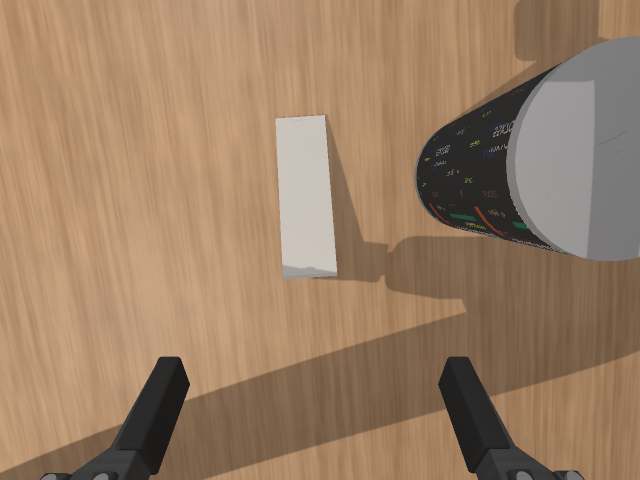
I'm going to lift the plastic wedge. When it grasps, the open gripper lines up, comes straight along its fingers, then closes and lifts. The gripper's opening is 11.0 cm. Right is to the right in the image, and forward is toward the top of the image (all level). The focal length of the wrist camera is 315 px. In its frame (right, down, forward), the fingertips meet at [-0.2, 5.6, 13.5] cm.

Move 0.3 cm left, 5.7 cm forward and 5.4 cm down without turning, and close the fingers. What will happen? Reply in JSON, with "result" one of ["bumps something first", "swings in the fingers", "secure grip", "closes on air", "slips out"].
{"result": "closes on air"}

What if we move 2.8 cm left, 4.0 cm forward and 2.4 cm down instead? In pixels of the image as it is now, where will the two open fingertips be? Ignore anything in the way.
[143, 267] and [370, 267]

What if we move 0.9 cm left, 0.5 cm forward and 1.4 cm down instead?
[177, 345] and [411, 345]
